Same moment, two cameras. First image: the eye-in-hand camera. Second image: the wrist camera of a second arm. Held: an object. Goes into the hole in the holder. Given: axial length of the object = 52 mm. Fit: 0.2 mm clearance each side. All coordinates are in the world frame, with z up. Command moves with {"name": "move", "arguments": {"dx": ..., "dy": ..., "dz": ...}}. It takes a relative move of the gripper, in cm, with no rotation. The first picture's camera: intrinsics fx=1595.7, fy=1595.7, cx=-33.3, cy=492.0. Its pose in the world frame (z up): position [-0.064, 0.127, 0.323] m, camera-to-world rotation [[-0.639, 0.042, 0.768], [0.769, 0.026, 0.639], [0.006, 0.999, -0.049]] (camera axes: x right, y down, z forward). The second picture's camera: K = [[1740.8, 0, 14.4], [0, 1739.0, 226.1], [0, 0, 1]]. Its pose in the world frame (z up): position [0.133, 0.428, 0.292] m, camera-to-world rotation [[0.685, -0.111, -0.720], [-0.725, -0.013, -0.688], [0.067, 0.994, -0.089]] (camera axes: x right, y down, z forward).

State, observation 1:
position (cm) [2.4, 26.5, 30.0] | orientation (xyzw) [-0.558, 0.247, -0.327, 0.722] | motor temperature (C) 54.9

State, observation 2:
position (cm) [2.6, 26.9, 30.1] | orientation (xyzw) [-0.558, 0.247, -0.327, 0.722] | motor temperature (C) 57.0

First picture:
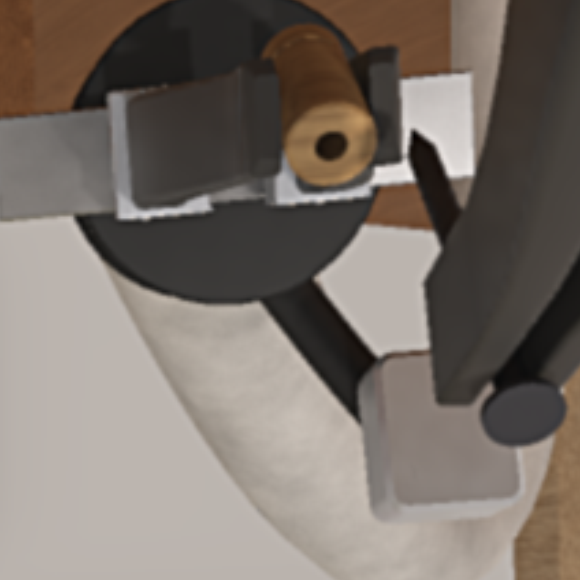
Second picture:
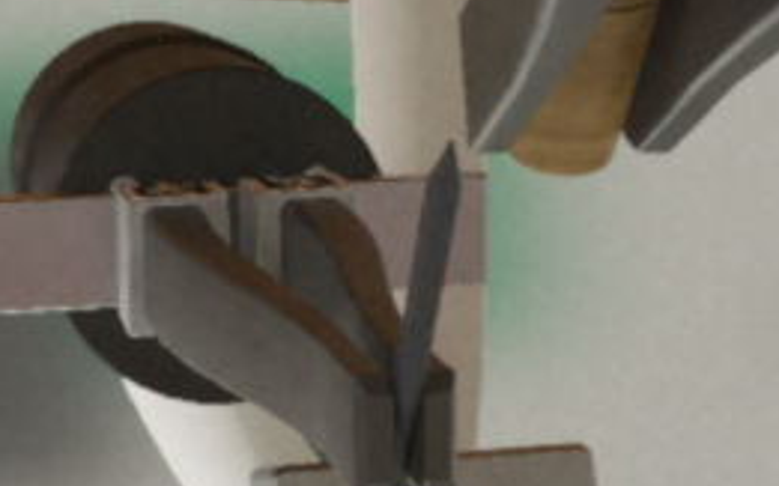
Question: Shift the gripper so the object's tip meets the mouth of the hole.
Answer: {"name": "move", "arguments": {"dx": 0.8, "dy": -0.5, "dz": 0.1}}

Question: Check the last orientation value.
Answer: [-0.558, 0.247, -0.327, 0.722]

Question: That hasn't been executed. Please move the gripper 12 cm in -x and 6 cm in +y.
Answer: {"name": "move", "arguments": {"dx": -12.0, "dy": 6.0, "dz": 0.0}}
